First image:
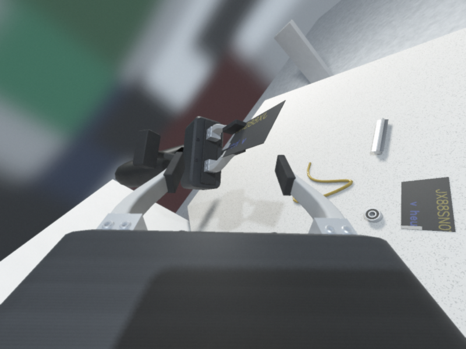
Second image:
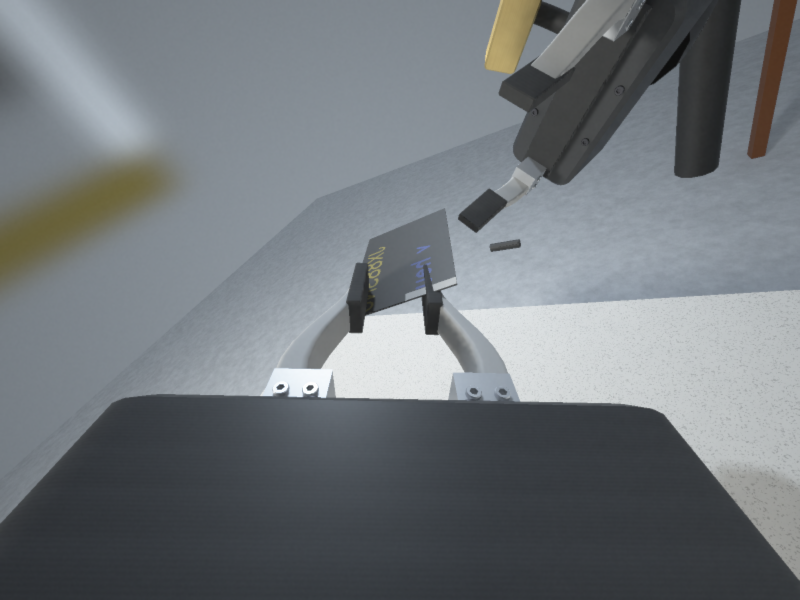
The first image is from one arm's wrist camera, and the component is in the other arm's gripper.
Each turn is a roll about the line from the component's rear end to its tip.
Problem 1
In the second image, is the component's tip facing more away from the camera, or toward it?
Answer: Away
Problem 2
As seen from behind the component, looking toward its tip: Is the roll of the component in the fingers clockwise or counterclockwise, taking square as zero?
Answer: Counterclockwise
